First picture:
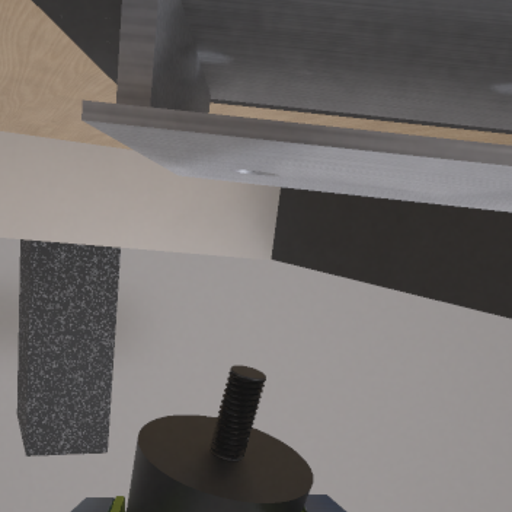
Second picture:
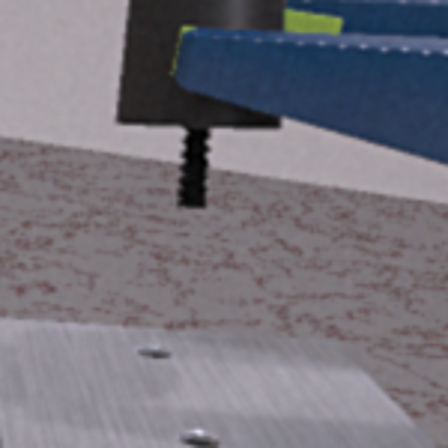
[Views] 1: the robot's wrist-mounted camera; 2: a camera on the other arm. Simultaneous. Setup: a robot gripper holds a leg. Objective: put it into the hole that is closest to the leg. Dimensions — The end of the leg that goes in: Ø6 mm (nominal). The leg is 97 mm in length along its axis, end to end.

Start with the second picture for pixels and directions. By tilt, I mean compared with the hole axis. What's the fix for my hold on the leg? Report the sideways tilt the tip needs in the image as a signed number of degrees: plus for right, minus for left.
-5°
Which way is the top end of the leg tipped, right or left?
It's tipped left.
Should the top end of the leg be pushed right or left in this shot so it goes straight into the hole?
Right.
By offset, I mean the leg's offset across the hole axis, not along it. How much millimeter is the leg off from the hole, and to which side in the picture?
3 mm to the right
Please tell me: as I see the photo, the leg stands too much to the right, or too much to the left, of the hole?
Too much to the right
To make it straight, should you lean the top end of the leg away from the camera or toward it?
toward
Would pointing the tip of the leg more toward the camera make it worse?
Yes
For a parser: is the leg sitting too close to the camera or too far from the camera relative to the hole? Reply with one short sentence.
It is too close to the camera.
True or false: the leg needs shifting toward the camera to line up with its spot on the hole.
False
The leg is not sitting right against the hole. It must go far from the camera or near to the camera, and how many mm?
Far from the camera, by 2 mm.
